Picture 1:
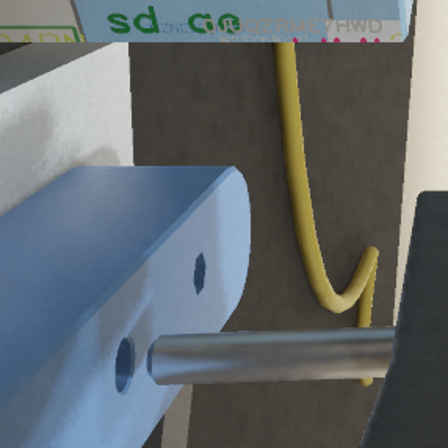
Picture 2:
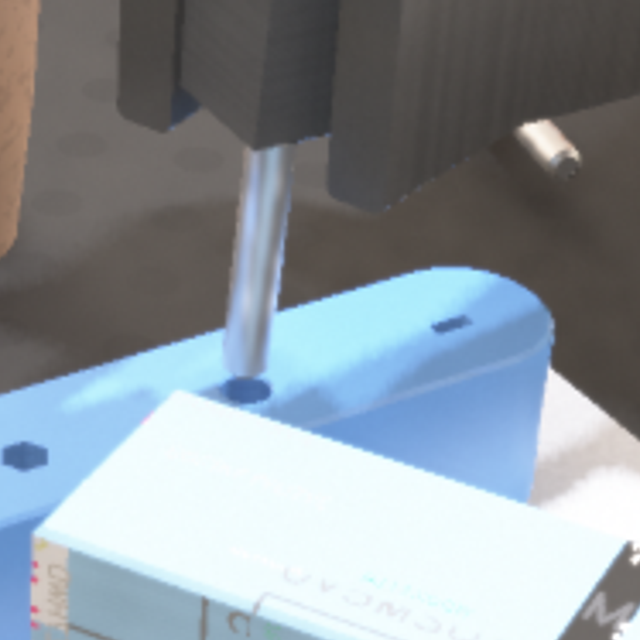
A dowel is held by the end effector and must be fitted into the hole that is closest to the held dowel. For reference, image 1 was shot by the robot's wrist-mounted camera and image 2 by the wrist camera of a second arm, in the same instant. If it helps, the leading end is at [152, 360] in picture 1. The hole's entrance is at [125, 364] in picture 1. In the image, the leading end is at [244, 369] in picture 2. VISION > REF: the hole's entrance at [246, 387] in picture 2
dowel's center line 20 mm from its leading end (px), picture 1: [367, 352]
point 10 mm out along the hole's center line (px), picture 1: [233, 364]
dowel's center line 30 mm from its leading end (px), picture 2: [277, 91]
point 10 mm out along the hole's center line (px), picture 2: [251, 298]
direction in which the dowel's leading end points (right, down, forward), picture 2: [-0.09, 0.78, 0.62]
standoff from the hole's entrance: 2.3 mm
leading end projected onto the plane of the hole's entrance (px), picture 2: [242, 390]
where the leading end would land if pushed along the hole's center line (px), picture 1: [127, 360]
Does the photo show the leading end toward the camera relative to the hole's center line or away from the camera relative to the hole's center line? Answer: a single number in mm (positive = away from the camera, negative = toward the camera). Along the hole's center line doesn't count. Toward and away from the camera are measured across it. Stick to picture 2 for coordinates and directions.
-0.5
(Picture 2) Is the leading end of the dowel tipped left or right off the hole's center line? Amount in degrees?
left, 2.8°
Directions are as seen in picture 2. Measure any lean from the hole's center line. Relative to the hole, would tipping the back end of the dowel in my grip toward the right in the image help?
No
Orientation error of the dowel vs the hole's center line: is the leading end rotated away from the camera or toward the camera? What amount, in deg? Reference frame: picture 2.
away, 1.5°
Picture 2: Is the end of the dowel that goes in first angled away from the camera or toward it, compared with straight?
away
